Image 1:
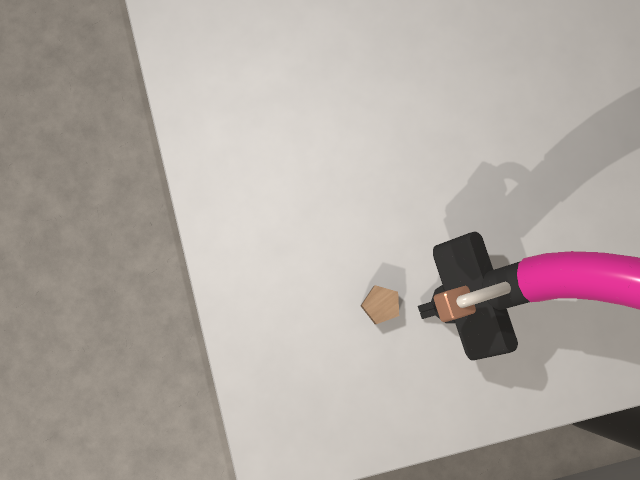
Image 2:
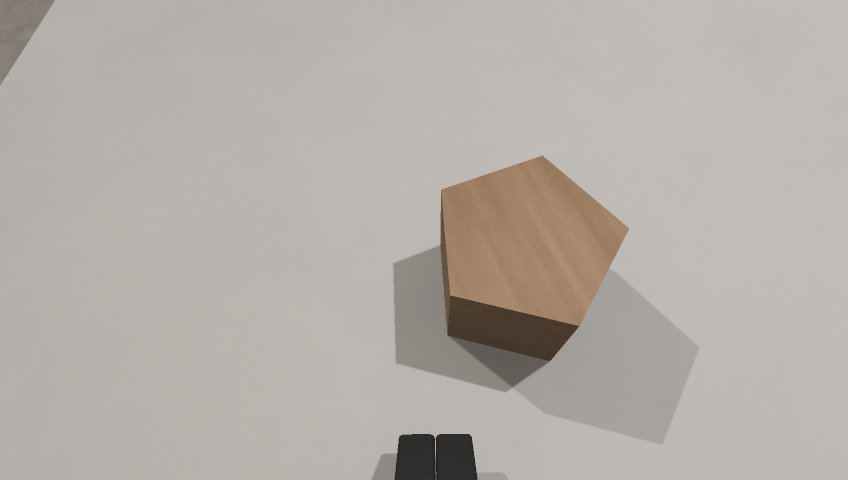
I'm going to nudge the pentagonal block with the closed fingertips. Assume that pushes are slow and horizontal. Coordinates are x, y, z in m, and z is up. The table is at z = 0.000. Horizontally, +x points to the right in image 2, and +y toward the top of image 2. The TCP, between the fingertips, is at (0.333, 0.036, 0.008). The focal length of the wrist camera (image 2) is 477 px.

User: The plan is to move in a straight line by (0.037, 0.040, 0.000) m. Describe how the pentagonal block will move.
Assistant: It slides, and turns counterclockwise by about 35° (seen from above).

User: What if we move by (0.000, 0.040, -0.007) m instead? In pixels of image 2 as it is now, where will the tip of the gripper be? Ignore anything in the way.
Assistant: (434, 311)

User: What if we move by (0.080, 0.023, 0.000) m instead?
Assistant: (727, 362)

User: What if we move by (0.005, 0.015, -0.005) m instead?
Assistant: (454, 397)
